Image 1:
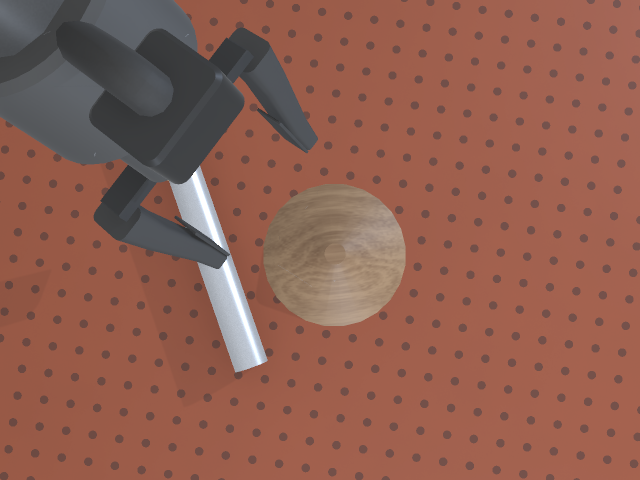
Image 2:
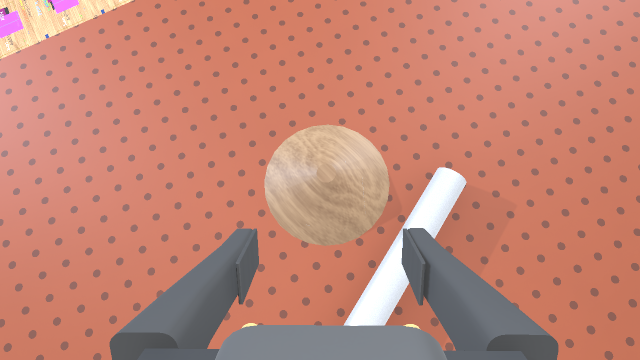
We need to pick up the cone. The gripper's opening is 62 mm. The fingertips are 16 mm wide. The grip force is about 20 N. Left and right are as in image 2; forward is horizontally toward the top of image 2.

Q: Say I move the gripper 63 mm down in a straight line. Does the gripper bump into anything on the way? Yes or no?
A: Yes
